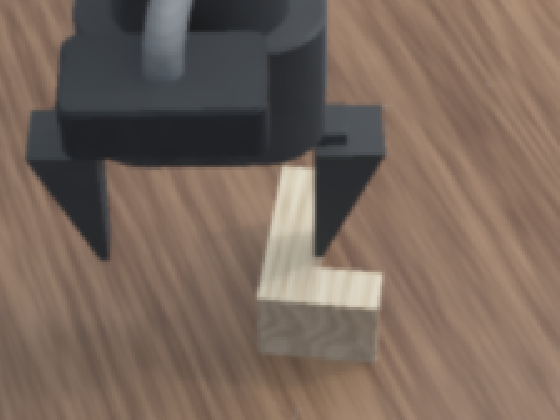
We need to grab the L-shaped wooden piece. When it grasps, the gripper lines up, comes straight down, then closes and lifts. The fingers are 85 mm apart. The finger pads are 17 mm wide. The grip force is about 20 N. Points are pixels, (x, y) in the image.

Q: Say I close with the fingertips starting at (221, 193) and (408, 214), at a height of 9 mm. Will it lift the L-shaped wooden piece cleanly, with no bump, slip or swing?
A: Yes
